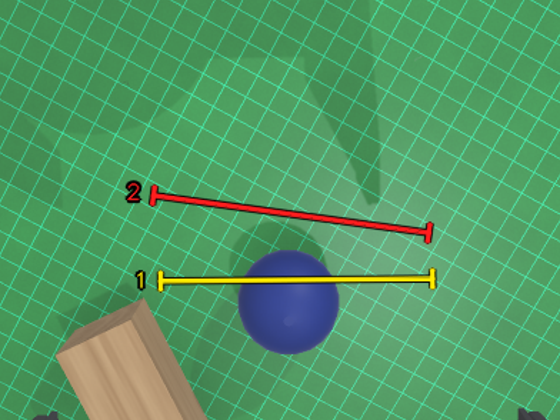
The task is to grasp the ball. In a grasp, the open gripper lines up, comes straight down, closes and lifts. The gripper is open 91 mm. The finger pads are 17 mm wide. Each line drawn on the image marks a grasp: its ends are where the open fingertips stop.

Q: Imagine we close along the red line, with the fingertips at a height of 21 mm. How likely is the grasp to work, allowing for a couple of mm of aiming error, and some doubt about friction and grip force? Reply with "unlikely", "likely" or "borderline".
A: unlikely
